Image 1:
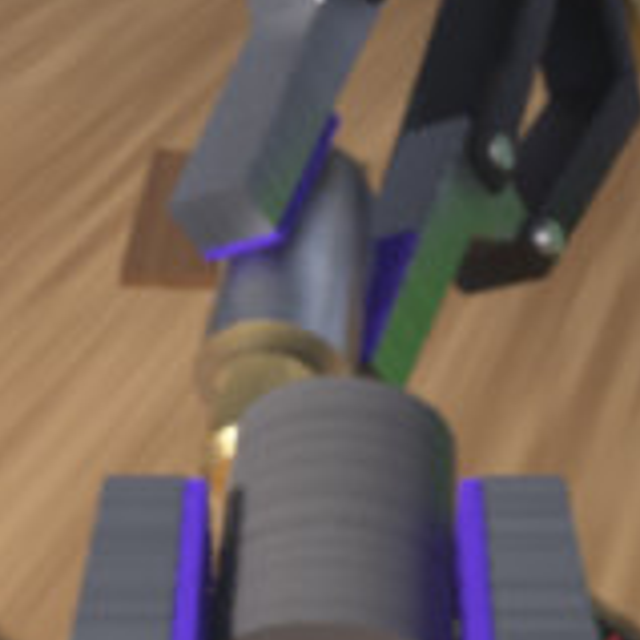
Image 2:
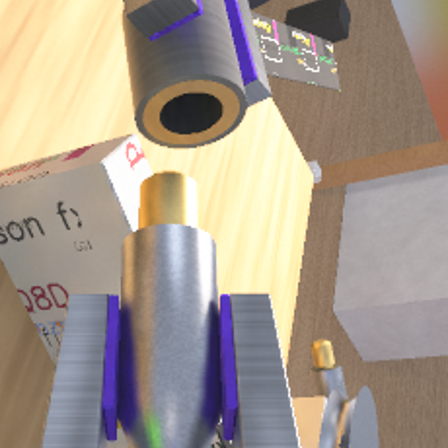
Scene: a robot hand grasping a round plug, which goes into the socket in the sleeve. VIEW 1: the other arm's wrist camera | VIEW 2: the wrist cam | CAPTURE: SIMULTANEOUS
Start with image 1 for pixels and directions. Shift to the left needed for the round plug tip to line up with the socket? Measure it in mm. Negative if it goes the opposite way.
-8.1
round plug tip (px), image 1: (252, 481)
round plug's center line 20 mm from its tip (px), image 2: (169, 278)

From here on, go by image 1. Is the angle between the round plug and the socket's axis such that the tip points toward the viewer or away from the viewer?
toward

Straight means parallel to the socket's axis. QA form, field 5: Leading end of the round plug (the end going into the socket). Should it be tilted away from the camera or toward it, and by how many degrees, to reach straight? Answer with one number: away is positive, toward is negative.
6°
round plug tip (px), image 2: (168, 182)

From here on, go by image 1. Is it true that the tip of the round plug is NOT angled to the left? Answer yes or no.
no
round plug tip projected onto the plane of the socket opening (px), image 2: (165, 161)
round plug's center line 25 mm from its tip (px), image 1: (287, 314)
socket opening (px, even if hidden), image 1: (344, 451)

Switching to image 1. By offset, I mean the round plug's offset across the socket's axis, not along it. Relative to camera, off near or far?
Far

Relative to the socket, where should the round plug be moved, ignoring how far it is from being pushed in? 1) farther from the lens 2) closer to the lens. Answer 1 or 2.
2
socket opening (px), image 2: (191, 113)
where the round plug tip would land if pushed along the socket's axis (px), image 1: (247, 521)
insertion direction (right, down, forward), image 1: [-0.06, 0.71, -0.70]
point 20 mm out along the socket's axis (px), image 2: (208, 209)

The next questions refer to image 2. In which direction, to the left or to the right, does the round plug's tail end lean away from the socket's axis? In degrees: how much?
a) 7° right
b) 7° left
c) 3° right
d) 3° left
b

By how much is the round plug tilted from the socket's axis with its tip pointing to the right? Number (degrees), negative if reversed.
7
